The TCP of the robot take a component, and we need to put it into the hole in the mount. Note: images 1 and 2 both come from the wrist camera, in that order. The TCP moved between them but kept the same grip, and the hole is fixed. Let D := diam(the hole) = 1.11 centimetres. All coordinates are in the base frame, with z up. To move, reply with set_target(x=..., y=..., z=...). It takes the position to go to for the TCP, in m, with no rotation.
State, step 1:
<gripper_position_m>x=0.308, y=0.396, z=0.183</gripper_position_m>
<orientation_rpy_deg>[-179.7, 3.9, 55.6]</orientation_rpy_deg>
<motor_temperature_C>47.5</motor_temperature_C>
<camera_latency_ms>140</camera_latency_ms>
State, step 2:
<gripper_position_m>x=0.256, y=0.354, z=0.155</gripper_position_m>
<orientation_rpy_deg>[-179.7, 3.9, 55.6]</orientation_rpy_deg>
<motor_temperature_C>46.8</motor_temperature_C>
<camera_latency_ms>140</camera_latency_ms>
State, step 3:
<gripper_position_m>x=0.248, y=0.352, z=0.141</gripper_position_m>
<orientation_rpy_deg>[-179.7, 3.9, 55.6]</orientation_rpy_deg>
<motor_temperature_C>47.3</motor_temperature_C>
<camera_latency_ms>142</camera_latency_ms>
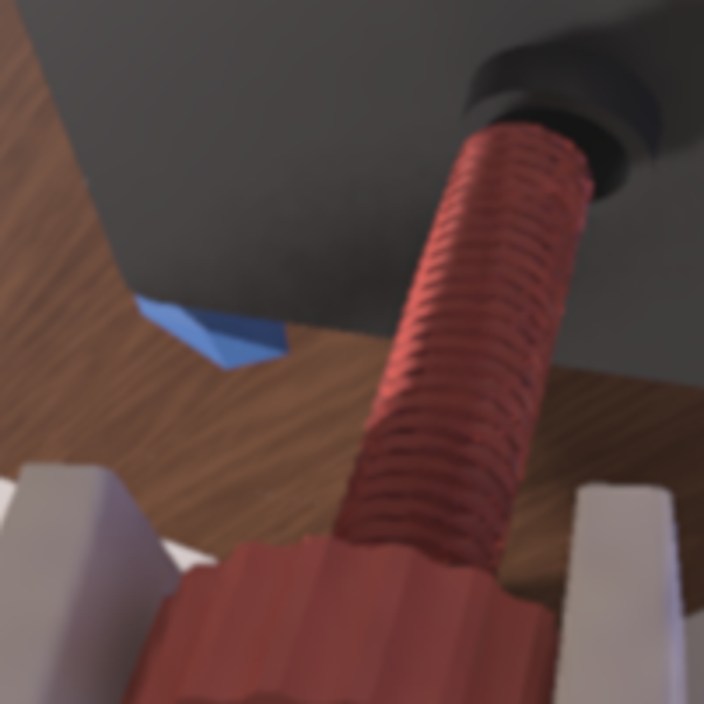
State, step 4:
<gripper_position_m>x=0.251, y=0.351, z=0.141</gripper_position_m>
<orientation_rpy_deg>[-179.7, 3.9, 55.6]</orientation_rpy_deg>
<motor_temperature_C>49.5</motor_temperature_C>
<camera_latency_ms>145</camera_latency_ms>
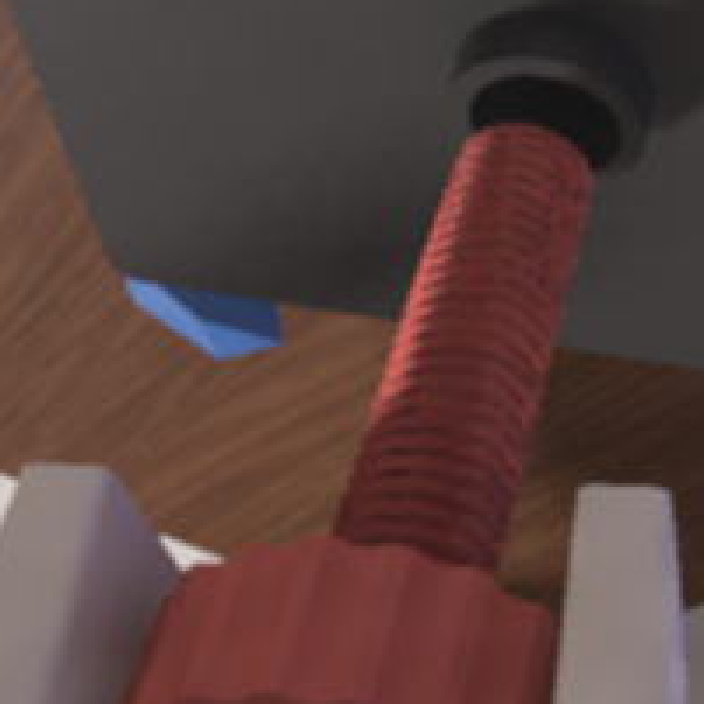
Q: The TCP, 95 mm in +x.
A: set_target(x=0.346, y=0.351, z=0.141)
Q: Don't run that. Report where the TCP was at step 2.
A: x=0.256, y=0.354, z=0.155
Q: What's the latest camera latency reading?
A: 145 ms
